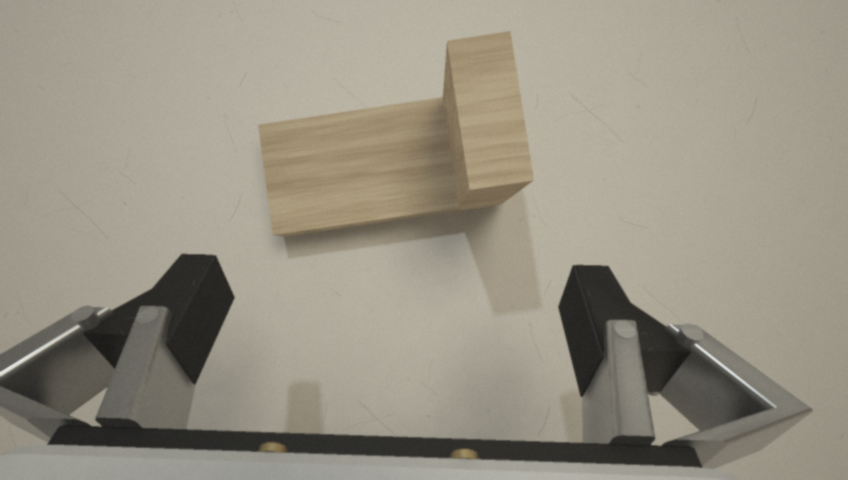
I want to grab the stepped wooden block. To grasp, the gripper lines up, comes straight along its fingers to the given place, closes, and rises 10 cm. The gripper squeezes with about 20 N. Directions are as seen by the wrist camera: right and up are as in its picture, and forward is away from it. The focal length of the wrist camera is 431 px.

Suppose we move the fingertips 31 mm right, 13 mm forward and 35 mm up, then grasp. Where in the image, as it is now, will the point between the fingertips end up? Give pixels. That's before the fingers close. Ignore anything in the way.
(495, 166)

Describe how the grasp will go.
It's held firmly, and lifts cleanly.
